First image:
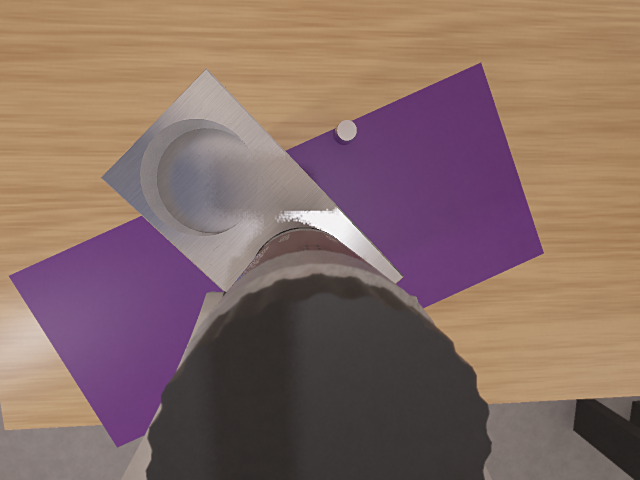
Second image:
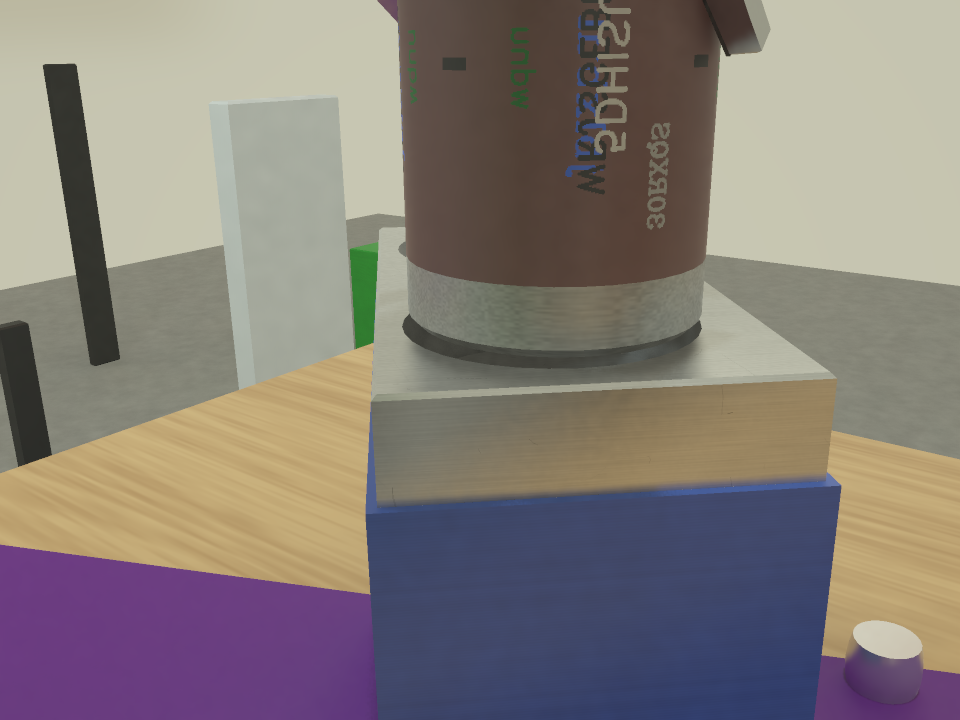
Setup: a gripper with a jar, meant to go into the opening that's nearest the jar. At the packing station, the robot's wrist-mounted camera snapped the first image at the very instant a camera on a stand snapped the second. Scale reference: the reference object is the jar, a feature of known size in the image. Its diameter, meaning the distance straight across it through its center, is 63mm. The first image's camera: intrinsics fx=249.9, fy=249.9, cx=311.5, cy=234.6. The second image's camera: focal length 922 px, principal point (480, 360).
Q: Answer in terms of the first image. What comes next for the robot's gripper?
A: It's lined up and straight, so guide it straight in.
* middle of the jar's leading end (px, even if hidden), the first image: (304, 280)
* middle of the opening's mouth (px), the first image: (303, 280)
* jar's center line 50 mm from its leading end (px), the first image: (309, 317)
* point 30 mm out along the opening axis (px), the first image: (305, 299)
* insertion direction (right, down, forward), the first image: [-0.05, -0.11, 0.99]
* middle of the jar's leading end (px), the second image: (553, 314)
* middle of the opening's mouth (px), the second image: (550, 320)
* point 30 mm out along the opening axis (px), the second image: (551, 182)
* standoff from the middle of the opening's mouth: 1.4 mm
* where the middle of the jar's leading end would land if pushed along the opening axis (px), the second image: (553, 320)
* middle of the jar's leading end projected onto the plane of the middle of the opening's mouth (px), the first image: (304, 280)
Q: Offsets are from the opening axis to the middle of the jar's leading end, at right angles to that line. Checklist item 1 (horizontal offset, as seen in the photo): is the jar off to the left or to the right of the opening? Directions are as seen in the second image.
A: Right
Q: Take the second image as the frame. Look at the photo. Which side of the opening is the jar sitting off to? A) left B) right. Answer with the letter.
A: B
